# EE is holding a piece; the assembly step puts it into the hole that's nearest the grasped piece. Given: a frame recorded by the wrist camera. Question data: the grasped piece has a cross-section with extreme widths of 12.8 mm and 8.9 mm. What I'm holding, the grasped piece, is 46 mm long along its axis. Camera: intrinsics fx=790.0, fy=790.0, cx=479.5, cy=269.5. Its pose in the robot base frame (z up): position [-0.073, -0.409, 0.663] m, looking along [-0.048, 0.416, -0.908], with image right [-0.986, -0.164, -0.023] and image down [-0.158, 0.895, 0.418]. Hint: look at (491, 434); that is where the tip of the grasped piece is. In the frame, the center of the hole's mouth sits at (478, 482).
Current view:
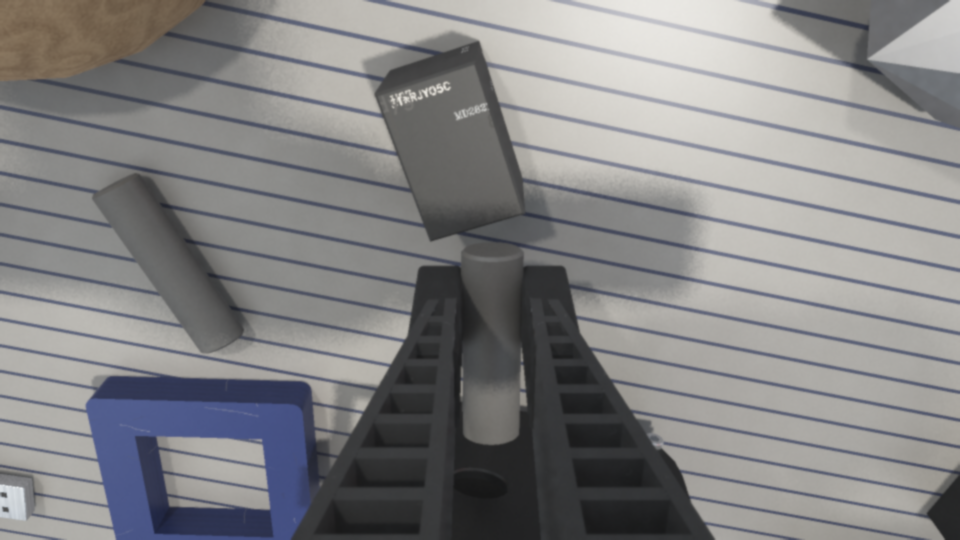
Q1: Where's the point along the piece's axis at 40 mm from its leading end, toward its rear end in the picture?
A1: (492, 277)
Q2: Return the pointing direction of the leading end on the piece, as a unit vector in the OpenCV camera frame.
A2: [0.00, 0.90, 0.44]
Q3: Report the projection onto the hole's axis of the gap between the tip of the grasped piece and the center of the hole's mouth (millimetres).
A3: 9.9 mm
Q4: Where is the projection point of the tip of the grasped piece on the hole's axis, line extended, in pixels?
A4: (486, 448)
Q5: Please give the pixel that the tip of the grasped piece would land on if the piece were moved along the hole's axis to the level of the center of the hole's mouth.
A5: (483, 468)
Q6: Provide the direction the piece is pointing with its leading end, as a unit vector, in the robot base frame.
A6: [-0.16, 0.99, -0.02]
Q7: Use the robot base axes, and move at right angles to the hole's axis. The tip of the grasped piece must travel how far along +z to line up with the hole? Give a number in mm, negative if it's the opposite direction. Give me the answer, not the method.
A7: 5.3
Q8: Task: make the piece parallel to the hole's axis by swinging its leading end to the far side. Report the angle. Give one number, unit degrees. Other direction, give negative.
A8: -2
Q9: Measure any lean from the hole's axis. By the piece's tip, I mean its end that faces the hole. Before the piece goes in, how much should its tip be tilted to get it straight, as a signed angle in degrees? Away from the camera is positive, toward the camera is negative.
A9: -2°
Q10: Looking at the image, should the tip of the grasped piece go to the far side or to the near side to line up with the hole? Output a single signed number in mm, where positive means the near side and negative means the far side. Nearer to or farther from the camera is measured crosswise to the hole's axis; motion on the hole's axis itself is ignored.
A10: 5.3
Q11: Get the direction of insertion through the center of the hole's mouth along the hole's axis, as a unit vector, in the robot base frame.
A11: [0.00, 1.00, 0.00]
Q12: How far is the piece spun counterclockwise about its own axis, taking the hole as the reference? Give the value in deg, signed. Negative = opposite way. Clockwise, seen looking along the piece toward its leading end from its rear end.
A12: 1
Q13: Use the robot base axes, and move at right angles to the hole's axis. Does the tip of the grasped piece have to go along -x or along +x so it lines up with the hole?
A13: +x
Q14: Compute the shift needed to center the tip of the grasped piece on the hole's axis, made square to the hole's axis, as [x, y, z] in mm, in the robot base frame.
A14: [1.0, 0.0, 5.3]
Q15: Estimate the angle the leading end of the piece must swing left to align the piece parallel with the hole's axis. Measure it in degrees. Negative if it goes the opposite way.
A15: 9
